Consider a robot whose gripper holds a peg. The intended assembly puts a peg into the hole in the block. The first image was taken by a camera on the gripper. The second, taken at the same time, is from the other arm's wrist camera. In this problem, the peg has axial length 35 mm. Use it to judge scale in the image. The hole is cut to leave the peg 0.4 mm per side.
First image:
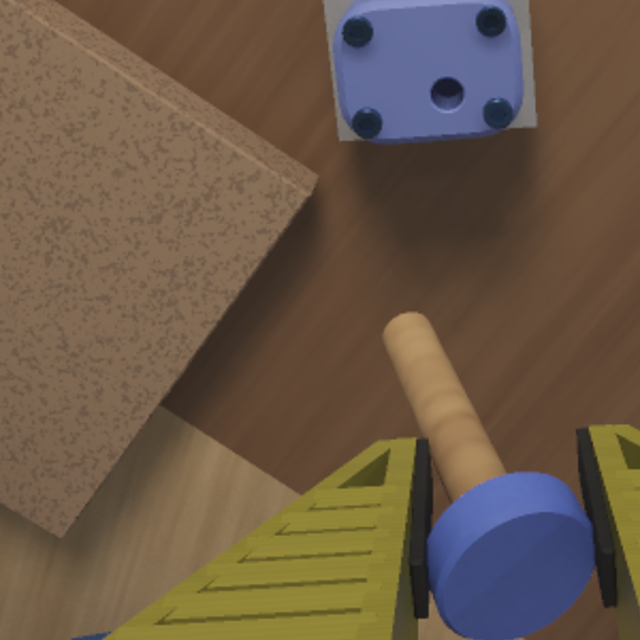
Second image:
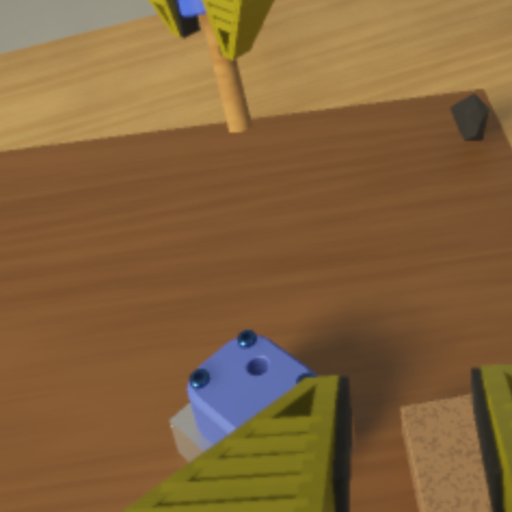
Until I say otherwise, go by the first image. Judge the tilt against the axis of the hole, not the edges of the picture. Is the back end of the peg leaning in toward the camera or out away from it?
away

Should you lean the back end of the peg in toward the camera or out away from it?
toward

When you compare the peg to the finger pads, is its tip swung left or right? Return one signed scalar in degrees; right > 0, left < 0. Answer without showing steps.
-18

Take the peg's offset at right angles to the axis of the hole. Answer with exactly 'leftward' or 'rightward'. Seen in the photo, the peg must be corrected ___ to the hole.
rightward

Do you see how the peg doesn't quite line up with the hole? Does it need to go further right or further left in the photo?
It needs to go further right.

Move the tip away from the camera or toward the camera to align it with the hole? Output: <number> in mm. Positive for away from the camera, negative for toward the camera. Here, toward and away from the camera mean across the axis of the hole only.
-6.4

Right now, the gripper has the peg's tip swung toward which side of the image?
Left
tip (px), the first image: [407, 334]
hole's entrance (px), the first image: [447, 95]
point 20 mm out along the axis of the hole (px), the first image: [446, 124]
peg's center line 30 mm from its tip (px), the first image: [500, 535]
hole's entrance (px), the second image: [257, 365]
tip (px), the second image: [240, 128]
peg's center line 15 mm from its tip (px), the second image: [226, 70]
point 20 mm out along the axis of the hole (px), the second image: [248, 317]
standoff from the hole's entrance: 82.8 mm
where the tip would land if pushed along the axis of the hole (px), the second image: [282, 360]
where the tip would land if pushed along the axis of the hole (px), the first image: [428, 125]
